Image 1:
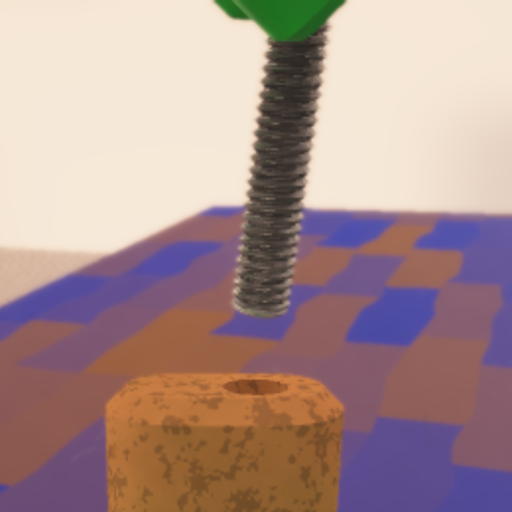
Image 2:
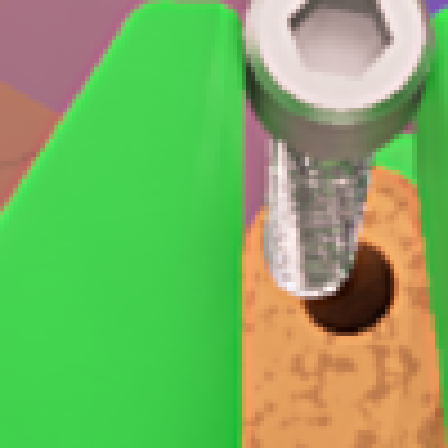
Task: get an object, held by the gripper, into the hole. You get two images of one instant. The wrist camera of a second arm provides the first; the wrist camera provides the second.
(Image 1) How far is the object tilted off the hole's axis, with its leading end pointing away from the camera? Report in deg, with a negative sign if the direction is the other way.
11
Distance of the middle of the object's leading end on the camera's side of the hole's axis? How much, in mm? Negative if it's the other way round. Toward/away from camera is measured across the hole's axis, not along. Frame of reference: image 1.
-1.4
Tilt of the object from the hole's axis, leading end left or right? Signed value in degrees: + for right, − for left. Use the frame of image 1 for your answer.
-6
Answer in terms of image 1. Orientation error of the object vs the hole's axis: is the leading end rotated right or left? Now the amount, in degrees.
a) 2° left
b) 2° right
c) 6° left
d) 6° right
c
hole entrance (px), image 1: [255, 386]
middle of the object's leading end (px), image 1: [259, 307]
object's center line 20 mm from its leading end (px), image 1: [289, 96]
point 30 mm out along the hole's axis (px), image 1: [266, 67]
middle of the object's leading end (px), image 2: [308, 254]
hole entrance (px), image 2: [347, 286]
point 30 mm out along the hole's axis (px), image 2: [262, 170]
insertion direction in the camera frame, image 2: [0.20, 0.38, 0.90]
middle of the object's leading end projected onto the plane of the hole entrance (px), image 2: [328, 280]
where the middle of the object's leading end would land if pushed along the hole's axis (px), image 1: [257, 383]
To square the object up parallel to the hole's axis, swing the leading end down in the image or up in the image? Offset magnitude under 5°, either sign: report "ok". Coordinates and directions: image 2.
ok
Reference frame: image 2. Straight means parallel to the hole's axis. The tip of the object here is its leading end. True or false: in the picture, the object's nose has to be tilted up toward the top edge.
True
